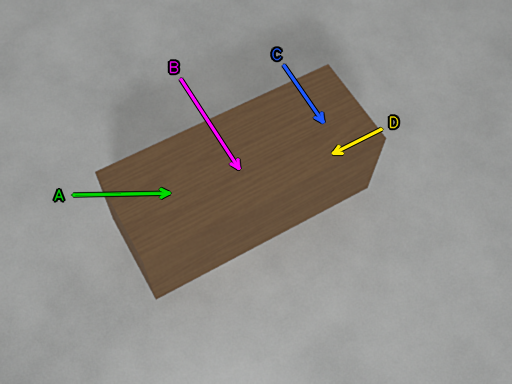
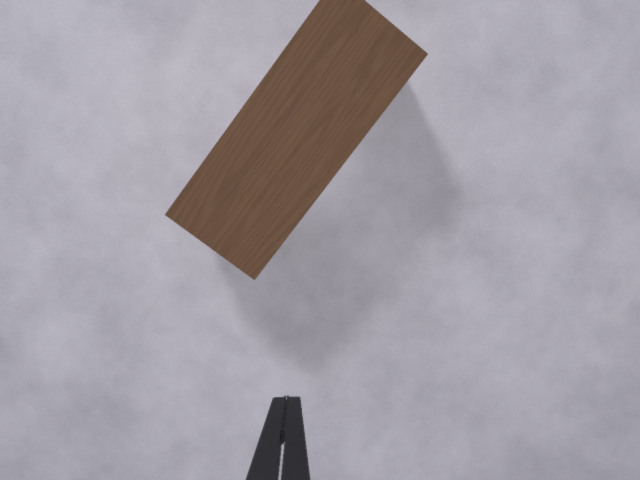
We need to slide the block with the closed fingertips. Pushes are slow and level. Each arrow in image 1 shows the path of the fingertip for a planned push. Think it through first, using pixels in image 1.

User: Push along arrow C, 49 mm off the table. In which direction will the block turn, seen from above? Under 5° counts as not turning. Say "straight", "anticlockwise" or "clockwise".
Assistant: Center of mass: (243, 180)
Path: (284, 65) to (322, 121)
Looking along the push, its line passes 55 mm left of the center of mass.
Pushing on the left turns it clockwise.
Answer: clockwise
